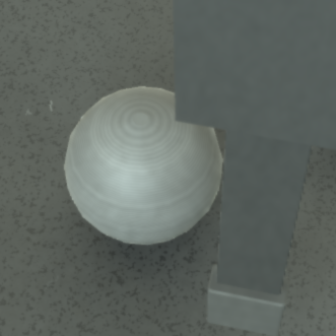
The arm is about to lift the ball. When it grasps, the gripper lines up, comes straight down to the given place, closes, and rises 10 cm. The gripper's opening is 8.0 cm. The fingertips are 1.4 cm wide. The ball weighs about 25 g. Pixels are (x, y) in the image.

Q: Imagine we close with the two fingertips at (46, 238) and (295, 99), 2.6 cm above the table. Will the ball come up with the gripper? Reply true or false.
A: true
